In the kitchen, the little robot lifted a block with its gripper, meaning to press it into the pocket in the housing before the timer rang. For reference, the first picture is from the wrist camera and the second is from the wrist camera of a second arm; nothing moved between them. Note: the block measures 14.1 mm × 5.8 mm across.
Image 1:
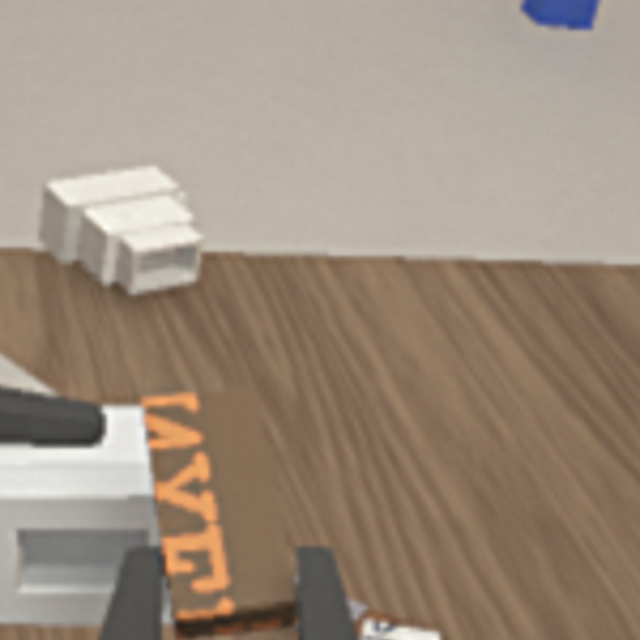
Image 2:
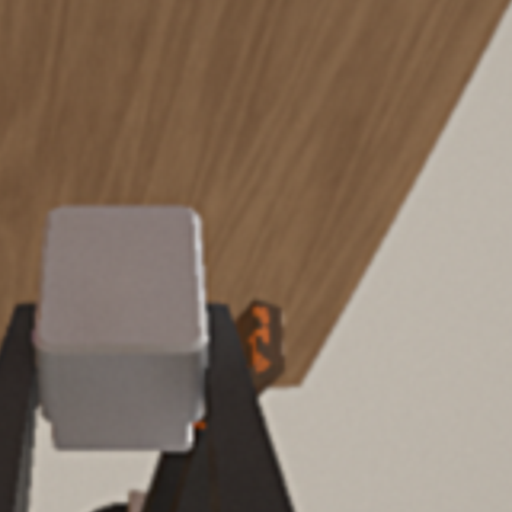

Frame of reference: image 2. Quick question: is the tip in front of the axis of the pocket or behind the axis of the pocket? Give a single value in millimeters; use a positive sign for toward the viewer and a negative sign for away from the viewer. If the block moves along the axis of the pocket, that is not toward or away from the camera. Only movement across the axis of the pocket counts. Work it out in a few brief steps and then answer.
Image 2: tip at (271, 332), pocket at (122, 383)
Image 1: tip at (199, 404), pocket at (81, 561)
Let g be the gap along the axis, d the offset away from image 2's camera, and s the offset to the right in image 2
s ≈ 24.5 mm
In image 2 it looks -8.4 mm out along the axis: 0.69 g - 0.72 d + 0.07 s = -8.4
In image 1 it looks 11.6 mm across the axis (right is positive): 0.97 d - 0.25 s = 11.6
Solving: g = 4.4 mm, d = 18.3 mm
Answer: -18.3

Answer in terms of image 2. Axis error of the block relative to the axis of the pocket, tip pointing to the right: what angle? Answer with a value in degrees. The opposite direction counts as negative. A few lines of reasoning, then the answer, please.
Tip at (271, 332)
10 mm back along its center line: (242, 362)
If it were straight, that would be at (266, 372)
The difference has a component of 24.7 px to the left
At about 5.53 px/mm, that's 24.7 / 5.53 = 4.5 mm
Its tail end leans asin(4.5 / 10) = 27° that way, so its tip points to the right
Answer: 27

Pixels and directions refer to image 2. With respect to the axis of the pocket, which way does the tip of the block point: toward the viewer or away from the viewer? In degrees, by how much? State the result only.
7 degrees toward
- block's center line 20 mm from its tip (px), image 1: (221, 537)
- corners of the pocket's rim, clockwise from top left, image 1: (16, 533), (143, 533), (146, 589), (21, 589)
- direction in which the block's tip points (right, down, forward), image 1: [-0.17, -0.77, 0.61]
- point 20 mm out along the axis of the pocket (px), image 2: (123, 462)
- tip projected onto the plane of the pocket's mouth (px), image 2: (273, 313)
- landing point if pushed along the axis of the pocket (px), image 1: (199, 388)
